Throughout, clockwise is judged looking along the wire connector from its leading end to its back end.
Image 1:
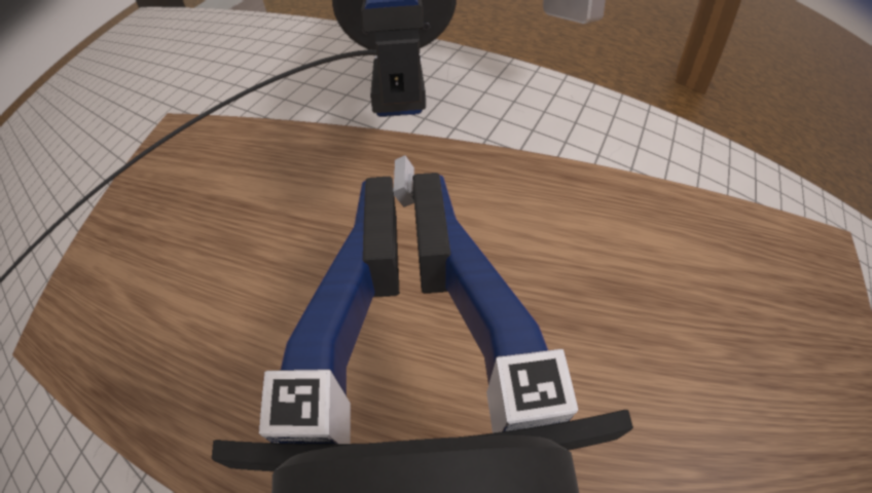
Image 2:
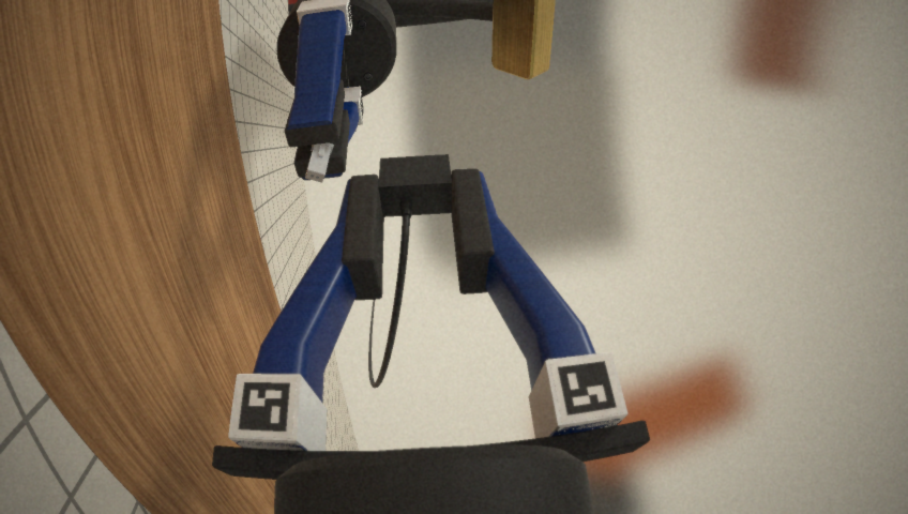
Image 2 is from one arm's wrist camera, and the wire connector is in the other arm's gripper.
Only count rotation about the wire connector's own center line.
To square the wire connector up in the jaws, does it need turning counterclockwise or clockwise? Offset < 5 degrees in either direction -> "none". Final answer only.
Counterclockwise
